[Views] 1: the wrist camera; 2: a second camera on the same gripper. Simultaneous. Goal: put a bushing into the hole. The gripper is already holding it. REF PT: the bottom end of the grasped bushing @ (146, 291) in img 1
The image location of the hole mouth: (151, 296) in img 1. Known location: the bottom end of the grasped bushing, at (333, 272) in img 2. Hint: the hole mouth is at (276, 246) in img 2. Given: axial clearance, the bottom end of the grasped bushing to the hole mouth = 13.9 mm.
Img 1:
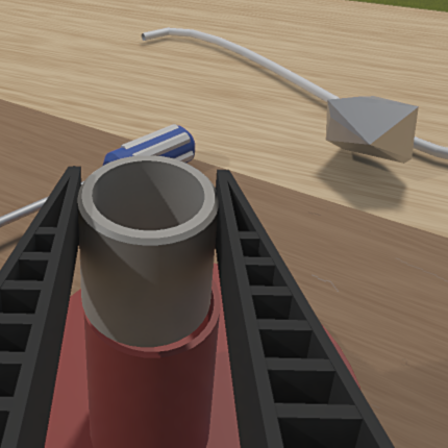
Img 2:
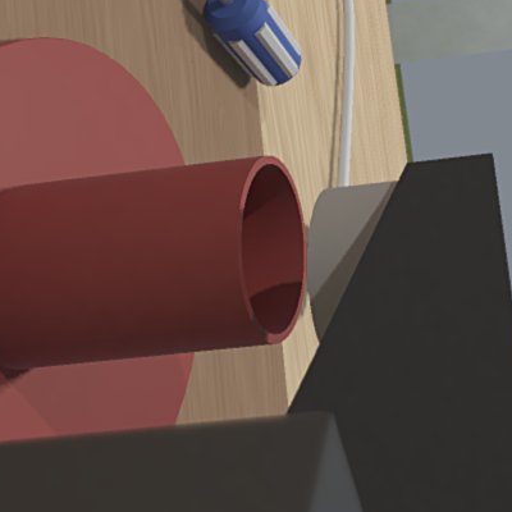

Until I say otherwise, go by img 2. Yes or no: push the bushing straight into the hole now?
No. Shift the bushing 6 mm toward the top of the picture and 10 mm to the far side. Then push it straight in.
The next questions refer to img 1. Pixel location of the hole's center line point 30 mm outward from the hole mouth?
(153, 202)
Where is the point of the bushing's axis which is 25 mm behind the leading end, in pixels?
(148, 202)
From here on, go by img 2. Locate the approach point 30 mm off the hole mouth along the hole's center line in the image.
(430, 229)
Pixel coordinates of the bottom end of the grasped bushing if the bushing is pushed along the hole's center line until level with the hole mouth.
(256, 281)
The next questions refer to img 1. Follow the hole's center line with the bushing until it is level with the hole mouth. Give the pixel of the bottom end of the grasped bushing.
(145, 334)
